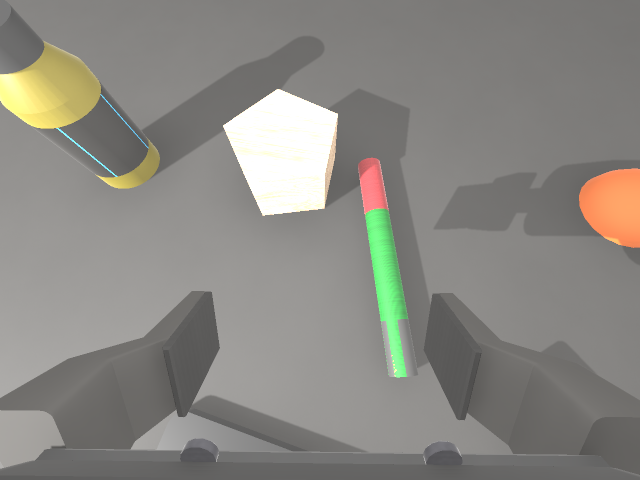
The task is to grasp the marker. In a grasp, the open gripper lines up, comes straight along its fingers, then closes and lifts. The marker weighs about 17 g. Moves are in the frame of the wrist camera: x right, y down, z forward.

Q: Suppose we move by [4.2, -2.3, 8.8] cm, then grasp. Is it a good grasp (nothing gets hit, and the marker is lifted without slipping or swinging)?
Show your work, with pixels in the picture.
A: Open fingertips: [333, 244] and [439, 245]
Their height above the table: 1.4 cm
Way in: clear.
The fingers overlap it by 1.2 cm from their tips.
Width at the pads: 1.5 cm
Once gripped, the pads press on it about 5° from head-on.
Weight: about 17 g
Center of mass: [383, 255]
The pads can hold that.
Answer: Yes.

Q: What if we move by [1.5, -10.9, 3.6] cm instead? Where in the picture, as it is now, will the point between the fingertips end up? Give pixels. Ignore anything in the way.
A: [354, 55]

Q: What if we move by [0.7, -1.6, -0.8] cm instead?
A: [347, 274]

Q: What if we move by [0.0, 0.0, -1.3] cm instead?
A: [321, 334]

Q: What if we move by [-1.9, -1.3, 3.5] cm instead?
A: [277, 268]

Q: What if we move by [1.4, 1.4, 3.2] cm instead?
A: [353, 331]

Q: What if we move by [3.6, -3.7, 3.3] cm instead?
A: [404, 214]

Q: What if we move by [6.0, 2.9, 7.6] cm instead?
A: [421, 333]

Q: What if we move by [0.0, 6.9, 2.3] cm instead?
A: [321, 477]
